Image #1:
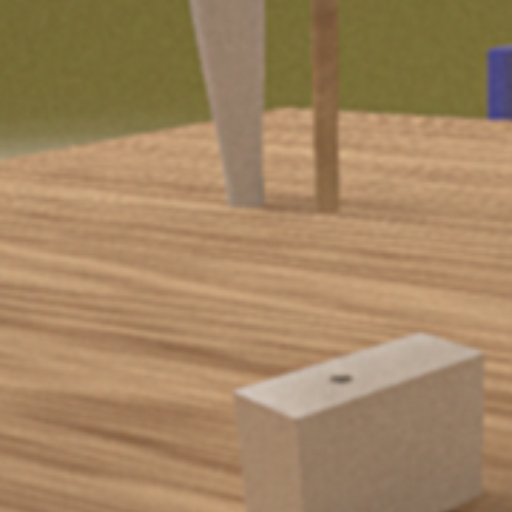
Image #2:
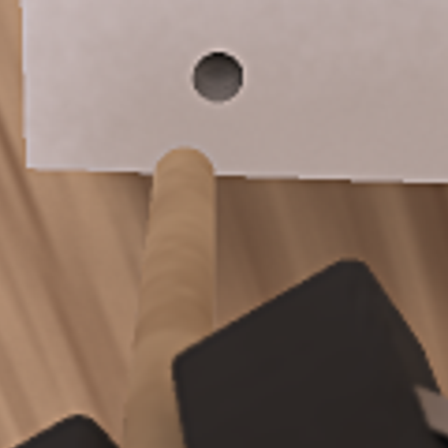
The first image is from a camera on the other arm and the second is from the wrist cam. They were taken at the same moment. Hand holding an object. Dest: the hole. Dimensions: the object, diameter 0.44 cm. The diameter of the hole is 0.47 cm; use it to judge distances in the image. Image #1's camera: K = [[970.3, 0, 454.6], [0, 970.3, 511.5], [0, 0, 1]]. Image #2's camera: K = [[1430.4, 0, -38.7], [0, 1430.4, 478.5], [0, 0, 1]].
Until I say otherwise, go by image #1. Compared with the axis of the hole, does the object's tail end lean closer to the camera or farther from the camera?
farther
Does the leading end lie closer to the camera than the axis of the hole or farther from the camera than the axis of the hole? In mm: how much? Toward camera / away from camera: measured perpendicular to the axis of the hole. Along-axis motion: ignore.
farther, 2 mm
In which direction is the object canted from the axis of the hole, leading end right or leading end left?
left
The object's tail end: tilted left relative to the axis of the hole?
no
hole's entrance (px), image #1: (341, 379)
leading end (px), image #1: (327, 212)
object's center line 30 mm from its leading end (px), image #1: (324, 25)
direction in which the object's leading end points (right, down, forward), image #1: [-0.04, 0.92, 0.39]
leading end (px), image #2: (184, 175)
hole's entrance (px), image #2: (217, 77)
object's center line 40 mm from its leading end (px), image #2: (168, 428)
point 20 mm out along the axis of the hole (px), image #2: (194, 150)
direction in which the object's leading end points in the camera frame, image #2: [0.15, -0.49, 0.86]
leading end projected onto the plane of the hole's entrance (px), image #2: (222, 56)
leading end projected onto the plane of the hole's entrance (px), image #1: (336, 376)
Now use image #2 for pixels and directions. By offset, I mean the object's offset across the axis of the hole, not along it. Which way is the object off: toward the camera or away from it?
Toward the camera, 2 mm.
